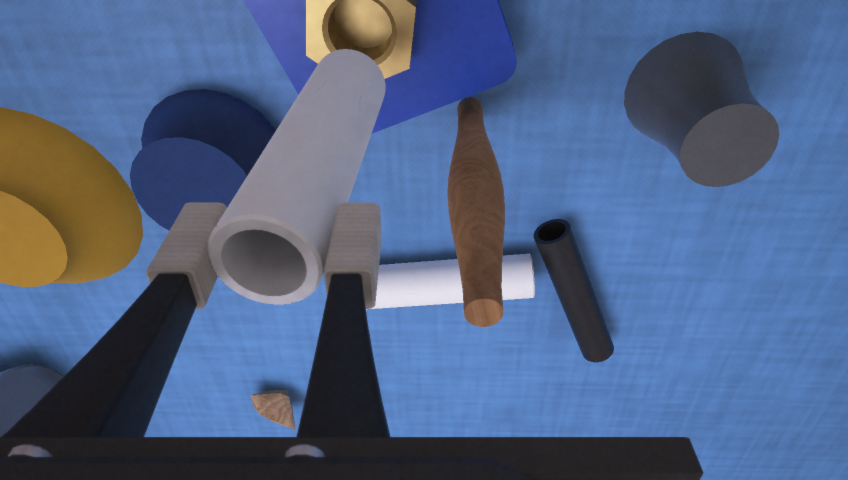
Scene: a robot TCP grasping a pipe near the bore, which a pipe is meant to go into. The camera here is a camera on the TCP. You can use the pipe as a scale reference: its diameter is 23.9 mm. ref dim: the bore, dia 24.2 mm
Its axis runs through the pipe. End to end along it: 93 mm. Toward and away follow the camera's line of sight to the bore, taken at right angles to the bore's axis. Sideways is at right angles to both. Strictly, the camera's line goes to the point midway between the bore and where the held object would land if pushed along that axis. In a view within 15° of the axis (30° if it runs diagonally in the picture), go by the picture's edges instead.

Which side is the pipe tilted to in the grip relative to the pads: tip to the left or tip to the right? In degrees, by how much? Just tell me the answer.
5° right
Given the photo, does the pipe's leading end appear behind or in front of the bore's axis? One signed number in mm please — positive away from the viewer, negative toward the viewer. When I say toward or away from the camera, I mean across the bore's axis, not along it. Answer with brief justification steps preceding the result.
Tip at (349,84), bore at (359,32)
Gap along the axis ≈ 35.2 mm
Pushed straight in, it lands at (362,47)
Its miss has a component of 13.4 px away from the viewer
Scale that way ≈ 2.6 px/mm
Offset = 13.4 / 2.6 = 5.2 mm
Final answer: +5.2
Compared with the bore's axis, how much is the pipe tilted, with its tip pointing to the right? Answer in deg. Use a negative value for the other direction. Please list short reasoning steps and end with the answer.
Tip at (349,84)
50 mm back along its center line: (313,160)
If it were straight, that would be at (324,160)
The difference has a component of 9.8 px to the left
At about 3.9 px/mm, that's 9.8 / 3.9 = 2.5 mm
Its back end leans asin(2.5 / 50) = 3° that way, so its tip points to the right
Final answer: +3
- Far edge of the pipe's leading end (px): (338,115)
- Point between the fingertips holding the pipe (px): (285,221)
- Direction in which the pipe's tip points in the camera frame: [0.09, -0.61, 0.79]
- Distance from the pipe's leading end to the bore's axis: 5.9 mm
